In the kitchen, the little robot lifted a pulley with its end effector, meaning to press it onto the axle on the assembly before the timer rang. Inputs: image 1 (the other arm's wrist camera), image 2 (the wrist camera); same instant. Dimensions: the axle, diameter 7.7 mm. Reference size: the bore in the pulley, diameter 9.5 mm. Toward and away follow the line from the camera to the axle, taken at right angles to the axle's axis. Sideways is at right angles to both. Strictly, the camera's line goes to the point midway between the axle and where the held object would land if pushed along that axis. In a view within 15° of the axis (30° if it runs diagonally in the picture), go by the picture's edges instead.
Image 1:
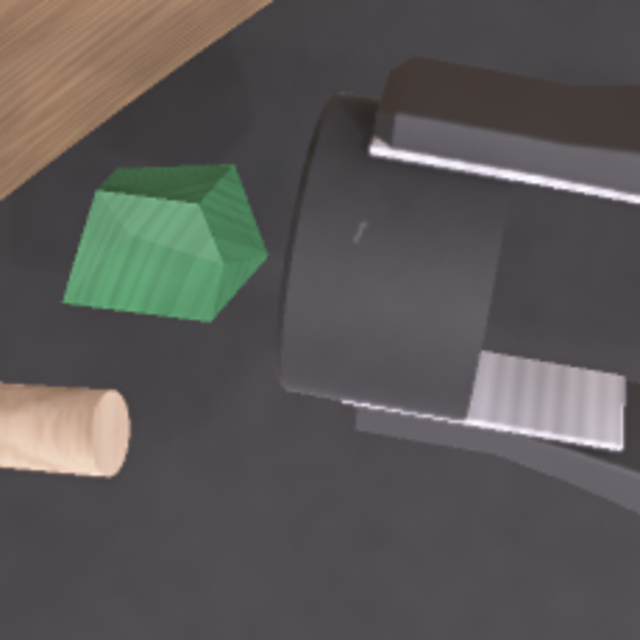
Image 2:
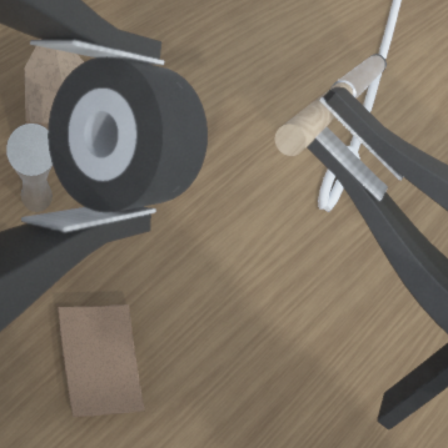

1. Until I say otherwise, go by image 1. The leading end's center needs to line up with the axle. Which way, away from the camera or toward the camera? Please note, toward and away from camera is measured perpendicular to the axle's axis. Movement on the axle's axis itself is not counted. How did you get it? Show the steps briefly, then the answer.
Image 1: leading end at [306, 239], axle at [110, 433]
Image 2: leading end at [151, 134], axle at [290, 140]
Let g be the gap along the axis, d the offset away from image 1's camera, and s the offset downward in image 1
s ≈ -19.4 mm
In image 1 it looks 18.8 mm out along the axis: 0.89 g + 0.45 d + 0.04 s = 18.8
In image 2 it looks -22.9 mm across the axis (down is positive): -0.99 d - 0.12 s = -22.9
Solving: g = 9.1 mm, d = 25.5 mm
Answer: toward
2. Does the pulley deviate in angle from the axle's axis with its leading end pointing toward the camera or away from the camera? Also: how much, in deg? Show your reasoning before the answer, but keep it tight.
If it were straight, the pulley would be seen about 71° from end-on
It's seen about 83° from end-on
Its back end leans 83 - 71 = 12° away from the camera, so its leading end points toward the camera
Answer: toward, 12 degrees
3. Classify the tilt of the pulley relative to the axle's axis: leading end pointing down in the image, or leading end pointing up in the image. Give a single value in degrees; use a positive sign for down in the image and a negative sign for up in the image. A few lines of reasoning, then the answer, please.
Leading end at [306, 239]
10 mm back along its center line: [399, 256]
If it were straight, that would be at [398, 242]
The difference has a component of 12.5 px down in the image
At about 9.61 px/mm, that's 12.5 / 9.61 = 1.3 mm
Its back end leans asin(1.3 / 10) = 7° that way, so its leading end points up in the image
Answer: -7
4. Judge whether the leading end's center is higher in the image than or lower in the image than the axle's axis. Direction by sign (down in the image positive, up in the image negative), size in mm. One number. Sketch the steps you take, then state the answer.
Leading end at [306, 239], axle at [110, 433]
Gap along the axis ≈ 9.3 mm
Pushed straight on, it lands at [225, 237]
Its miss has a component of 199.3 px up in the image
Scale that way ≈ 10.28 px/mm
Offset = 199.3 / 10.28 = 19.4 mm
Answer: -19.4
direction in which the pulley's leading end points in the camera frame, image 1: [-0.98, -0.17, -0.11]
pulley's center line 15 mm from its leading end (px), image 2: [114, 134]
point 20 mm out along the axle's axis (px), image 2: [263, 164]
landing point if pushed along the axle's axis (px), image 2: [169, 125]
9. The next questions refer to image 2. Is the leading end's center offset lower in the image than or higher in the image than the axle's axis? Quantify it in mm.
higher, 18.6 mm
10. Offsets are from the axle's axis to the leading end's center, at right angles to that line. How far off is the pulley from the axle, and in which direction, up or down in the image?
18.6 mm up
